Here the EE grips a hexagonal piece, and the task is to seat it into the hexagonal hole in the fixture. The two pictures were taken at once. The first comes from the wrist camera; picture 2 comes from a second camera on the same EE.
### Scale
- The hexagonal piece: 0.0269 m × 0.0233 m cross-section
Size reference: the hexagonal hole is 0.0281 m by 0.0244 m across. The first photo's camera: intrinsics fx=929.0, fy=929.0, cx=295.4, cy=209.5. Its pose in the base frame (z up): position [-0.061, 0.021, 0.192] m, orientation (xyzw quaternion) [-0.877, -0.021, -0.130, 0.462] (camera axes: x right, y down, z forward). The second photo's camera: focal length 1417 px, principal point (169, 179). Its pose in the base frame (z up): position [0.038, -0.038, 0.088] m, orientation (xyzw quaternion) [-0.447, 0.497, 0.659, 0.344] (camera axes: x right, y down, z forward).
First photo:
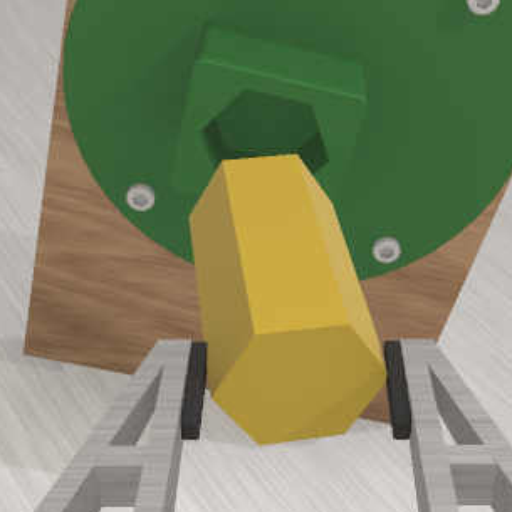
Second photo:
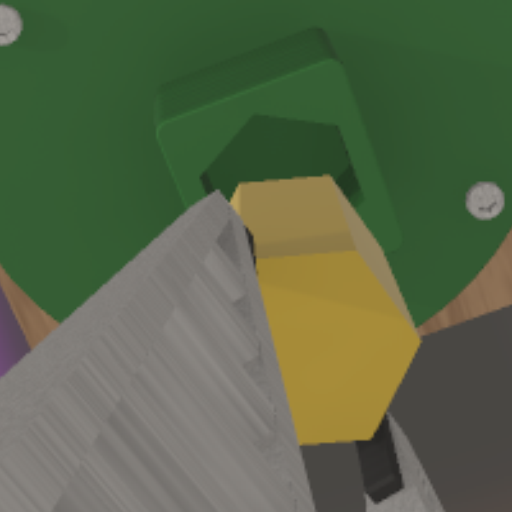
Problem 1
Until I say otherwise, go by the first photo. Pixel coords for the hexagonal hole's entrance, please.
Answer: (264, 146)
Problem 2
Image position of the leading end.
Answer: (261, 209)
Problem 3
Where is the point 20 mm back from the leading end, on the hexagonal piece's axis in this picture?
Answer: (276, 278)
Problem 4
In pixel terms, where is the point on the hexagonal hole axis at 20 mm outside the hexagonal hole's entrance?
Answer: (261, 198)
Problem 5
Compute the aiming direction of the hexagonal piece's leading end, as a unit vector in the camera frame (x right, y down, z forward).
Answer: [-0.16, -0.58, 0.80]
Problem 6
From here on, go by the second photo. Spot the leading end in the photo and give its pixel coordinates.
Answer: (290, 255)
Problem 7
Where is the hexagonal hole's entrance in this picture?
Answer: (282, 188)
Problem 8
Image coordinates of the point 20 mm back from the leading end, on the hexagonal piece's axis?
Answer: (297, 292)
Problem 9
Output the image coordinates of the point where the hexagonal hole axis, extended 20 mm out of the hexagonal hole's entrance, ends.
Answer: (295, 235)
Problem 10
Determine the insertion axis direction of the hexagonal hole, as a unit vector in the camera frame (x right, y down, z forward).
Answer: [-0.03, -0.35, 0.94]
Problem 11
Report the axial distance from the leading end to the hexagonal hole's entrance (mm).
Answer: 26.3
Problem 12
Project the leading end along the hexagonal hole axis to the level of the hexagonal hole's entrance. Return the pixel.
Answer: (273, 191)
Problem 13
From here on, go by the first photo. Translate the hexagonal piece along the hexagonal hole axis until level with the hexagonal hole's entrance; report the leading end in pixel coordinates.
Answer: (266, 140)
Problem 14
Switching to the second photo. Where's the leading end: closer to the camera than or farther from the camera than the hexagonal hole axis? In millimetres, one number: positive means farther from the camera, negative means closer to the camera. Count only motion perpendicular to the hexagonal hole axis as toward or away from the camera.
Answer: 0.2
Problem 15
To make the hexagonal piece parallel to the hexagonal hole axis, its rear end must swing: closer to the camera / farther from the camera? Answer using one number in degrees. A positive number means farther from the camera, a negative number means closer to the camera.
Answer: 10
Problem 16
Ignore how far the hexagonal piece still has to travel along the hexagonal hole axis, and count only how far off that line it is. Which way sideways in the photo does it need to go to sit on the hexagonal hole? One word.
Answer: right
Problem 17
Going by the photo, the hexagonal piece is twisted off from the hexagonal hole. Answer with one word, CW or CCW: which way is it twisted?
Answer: CCW
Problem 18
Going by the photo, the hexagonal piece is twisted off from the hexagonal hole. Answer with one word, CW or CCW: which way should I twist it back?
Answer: CW
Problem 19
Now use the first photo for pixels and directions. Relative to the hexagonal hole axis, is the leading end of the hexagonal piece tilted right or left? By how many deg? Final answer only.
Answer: 10° left
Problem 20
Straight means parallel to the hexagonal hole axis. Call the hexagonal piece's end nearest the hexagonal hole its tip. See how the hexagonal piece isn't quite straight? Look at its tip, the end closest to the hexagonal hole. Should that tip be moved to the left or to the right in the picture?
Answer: Right
